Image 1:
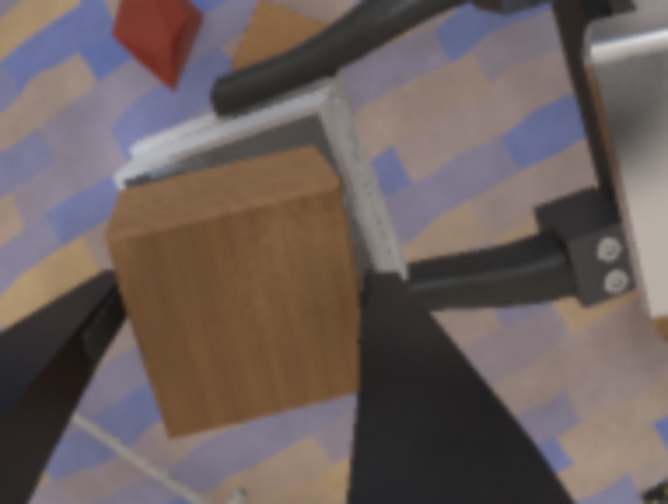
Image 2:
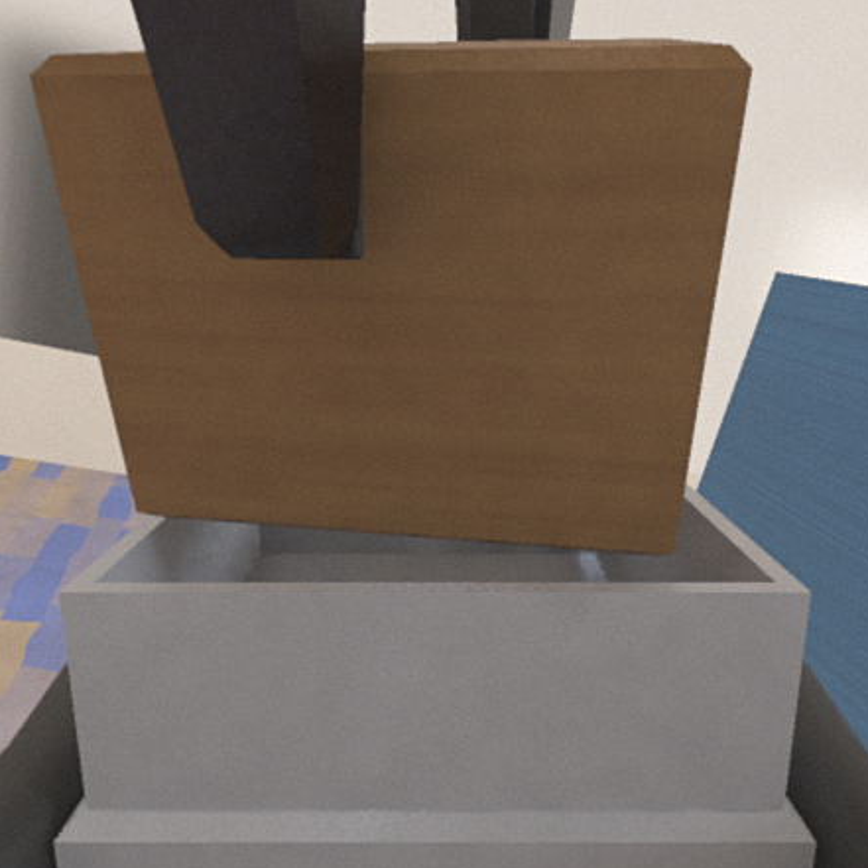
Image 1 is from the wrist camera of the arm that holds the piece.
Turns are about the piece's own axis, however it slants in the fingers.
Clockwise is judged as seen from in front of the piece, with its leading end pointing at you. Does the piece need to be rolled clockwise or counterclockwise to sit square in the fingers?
counterclockwise
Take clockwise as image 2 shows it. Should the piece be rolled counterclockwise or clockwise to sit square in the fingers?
clockwise
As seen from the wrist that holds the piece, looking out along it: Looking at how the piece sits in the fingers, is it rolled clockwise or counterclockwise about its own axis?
counterclockwise
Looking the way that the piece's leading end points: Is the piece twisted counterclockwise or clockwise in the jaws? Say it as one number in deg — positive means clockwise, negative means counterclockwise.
-9
